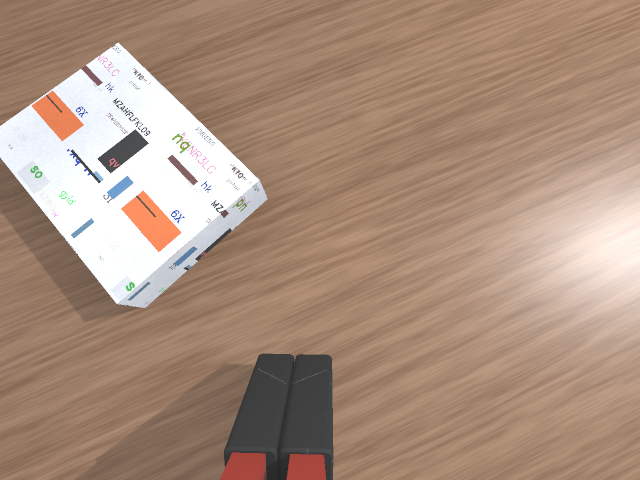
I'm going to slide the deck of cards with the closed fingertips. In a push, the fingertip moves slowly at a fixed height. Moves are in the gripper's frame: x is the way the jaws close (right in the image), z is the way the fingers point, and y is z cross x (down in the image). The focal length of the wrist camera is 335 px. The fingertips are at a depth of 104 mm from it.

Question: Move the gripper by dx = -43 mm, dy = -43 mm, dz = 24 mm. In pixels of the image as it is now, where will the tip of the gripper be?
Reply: (178, 230)

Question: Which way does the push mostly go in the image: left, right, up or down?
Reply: up

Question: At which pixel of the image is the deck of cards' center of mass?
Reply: (131, 169)

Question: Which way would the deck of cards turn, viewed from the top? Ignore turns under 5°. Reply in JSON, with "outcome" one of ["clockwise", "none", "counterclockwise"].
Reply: {"outcome": "none"}
